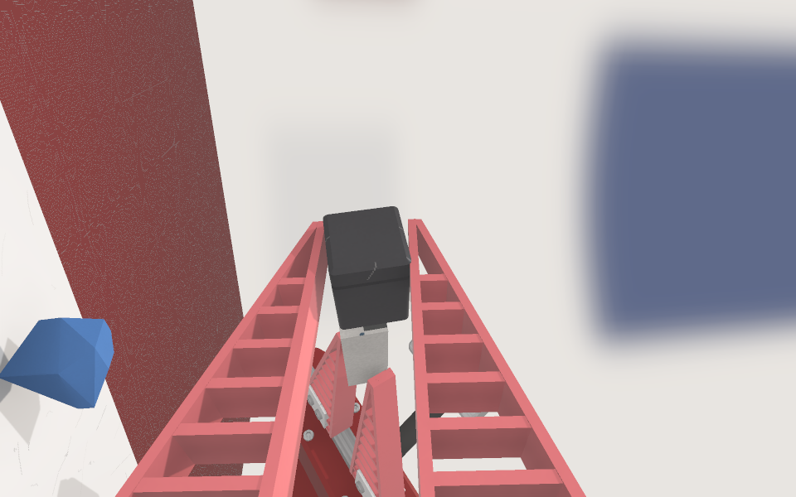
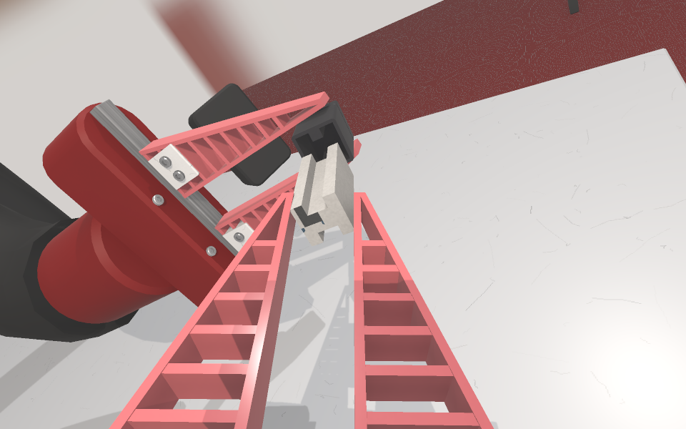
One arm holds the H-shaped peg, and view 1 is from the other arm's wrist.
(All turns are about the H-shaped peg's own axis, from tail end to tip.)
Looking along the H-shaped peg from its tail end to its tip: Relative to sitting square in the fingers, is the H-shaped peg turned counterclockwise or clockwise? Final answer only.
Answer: counterclockwise
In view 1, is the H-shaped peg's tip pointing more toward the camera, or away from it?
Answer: toward
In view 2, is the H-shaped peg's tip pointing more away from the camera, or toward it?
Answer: away
